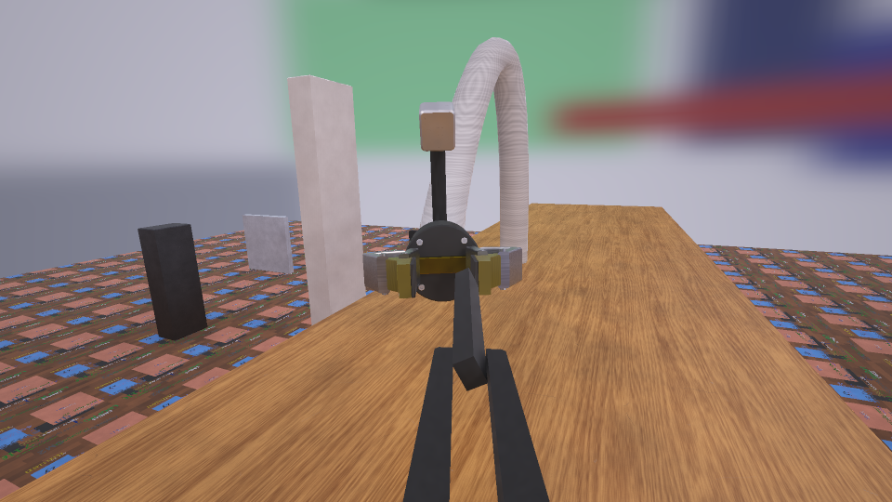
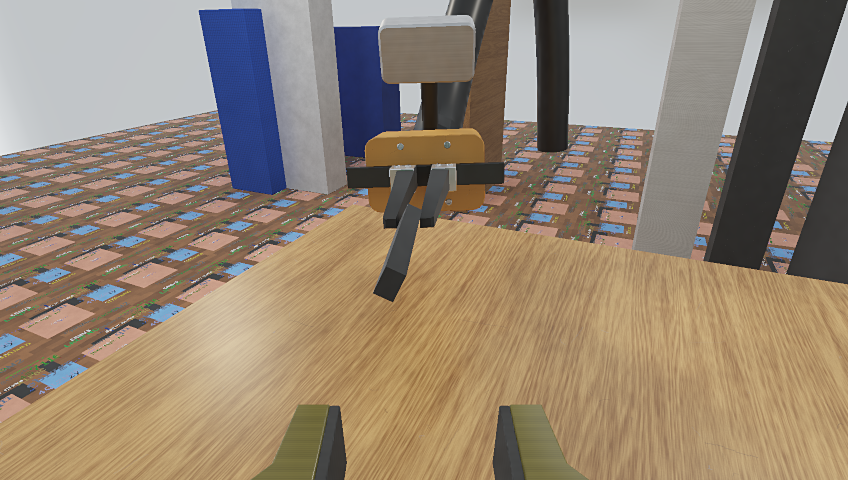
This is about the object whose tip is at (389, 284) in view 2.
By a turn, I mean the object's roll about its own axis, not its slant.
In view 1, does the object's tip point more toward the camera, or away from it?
Away
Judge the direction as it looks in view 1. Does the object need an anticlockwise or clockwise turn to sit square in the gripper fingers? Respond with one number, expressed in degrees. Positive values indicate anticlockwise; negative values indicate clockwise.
-28
